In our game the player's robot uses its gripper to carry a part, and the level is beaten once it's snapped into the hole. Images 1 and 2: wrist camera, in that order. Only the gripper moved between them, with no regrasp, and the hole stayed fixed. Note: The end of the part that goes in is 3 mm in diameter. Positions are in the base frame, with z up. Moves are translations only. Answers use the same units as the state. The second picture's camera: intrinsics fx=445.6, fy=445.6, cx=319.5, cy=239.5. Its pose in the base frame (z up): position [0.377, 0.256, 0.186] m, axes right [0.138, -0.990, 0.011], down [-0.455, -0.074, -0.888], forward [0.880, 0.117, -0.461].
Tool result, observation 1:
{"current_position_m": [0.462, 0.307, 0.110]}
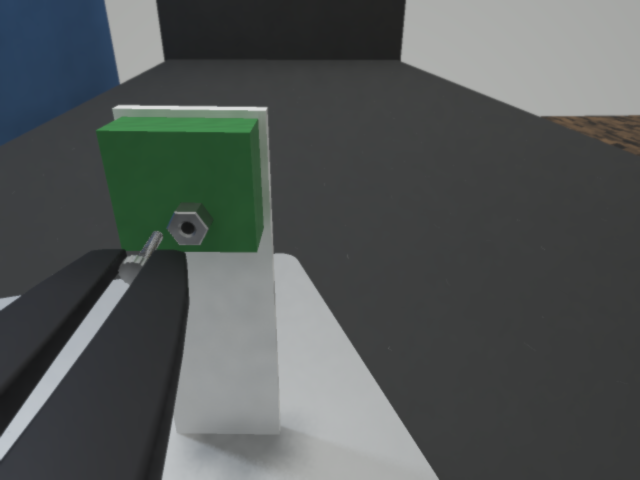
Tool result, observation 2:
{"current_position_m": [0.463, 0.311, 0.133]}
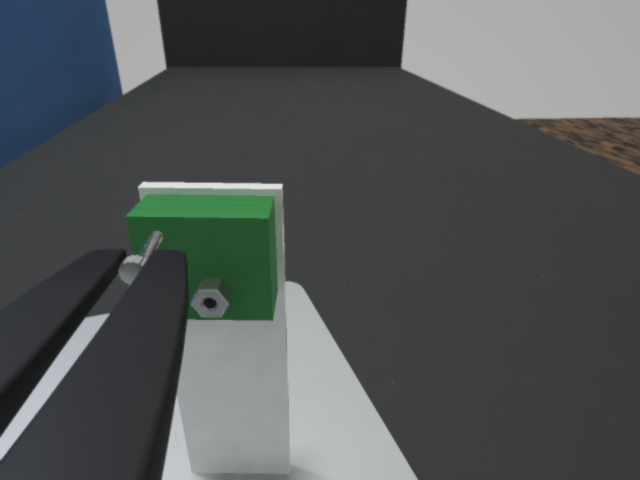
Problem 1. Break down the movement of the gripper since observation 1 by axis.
[0.001, 0.004, 0.023]
